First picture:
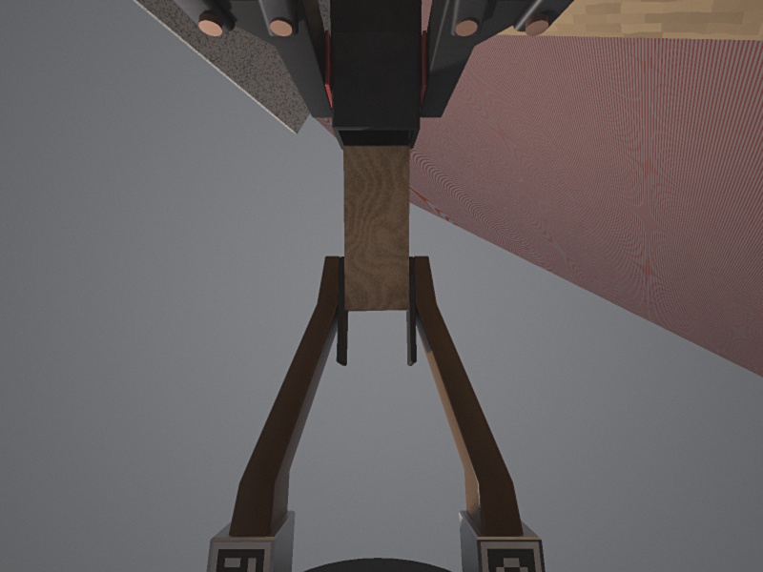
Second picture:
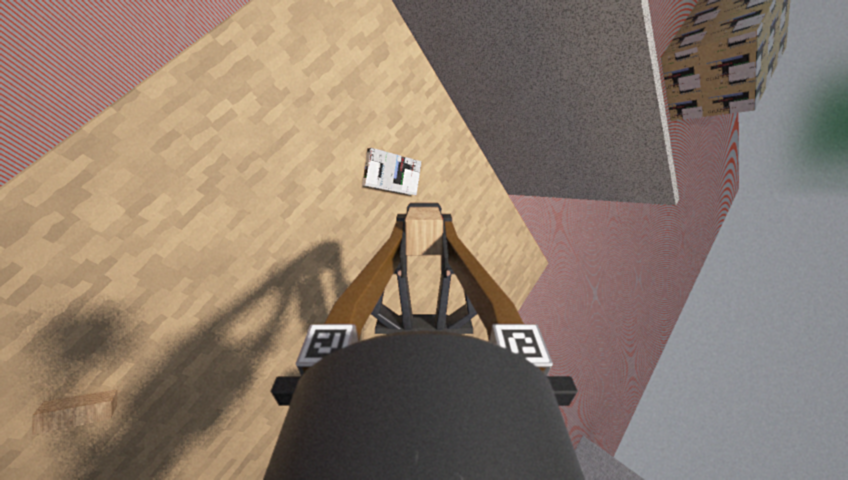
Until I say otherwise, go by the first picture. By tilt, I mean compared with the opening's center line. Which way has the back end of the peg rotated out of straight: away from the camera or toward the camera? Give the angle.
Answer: Toward the camera, 3°
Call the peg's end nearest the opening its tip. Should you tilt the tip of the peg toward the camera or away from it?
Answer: toward
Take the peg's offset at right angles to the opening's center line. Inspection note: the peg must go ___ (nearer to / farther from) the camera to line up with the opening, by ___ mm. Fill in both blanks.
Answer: Nearer to, 2.0 mm
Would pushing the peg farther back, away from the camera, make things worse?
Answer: Yes
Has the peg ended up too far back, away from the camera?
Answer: Yes
